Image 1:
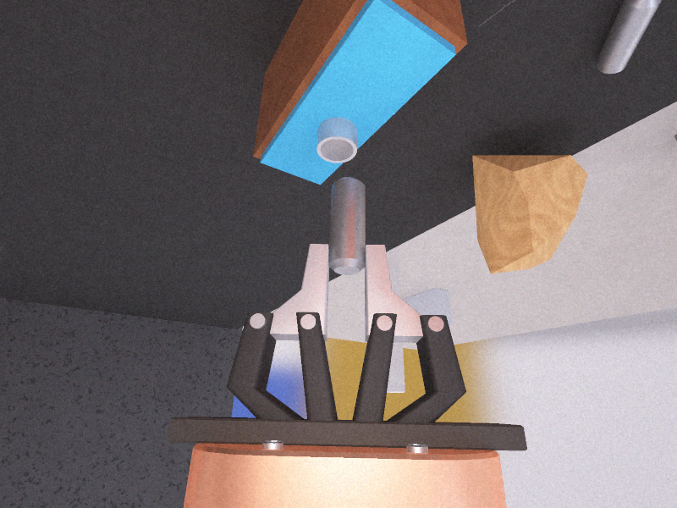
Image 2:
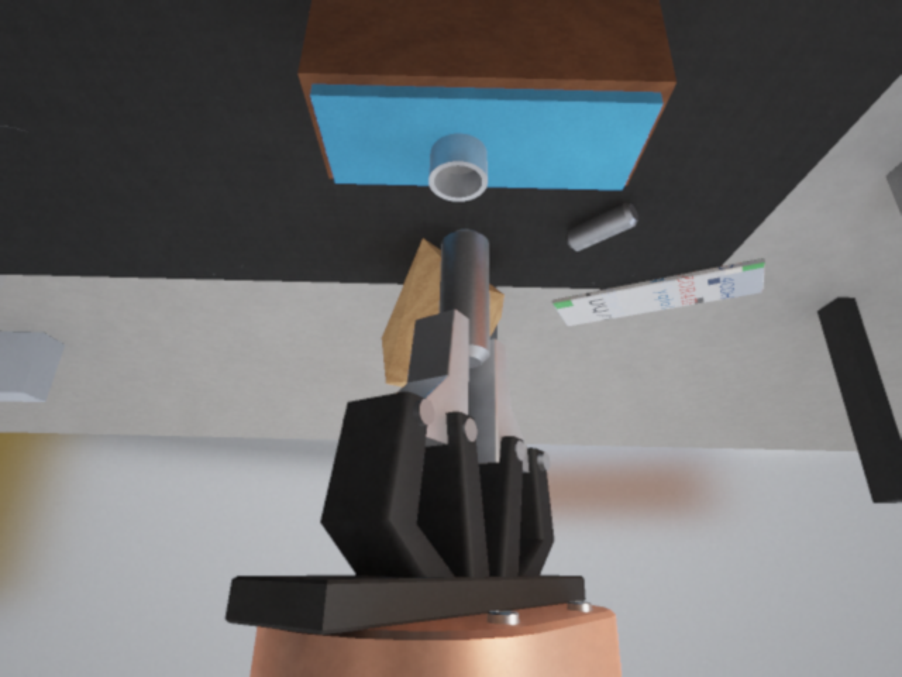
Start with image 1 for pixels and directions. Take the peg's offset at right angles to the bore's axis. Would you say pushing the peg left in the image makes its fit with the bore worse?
No
